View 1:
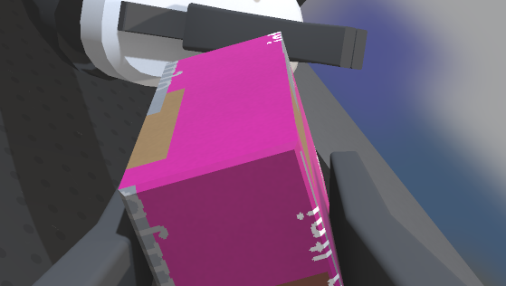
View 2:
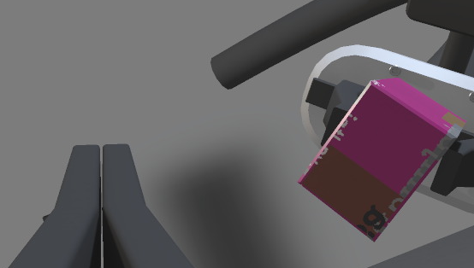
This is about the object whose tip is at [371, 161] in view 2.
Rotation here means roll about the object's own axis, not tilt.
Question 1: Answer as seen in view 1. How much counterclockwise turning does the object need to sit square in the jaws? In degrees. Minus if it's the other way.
-15

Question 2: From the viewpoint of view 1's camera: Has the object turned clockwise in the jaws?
no

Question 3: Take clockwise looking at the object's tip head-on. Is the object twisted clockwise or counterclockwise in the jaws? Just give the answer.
clockwise

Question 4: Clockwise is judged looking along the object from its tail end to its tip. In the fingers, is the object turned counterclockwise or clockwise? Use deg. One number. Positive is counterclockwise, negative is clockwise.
15
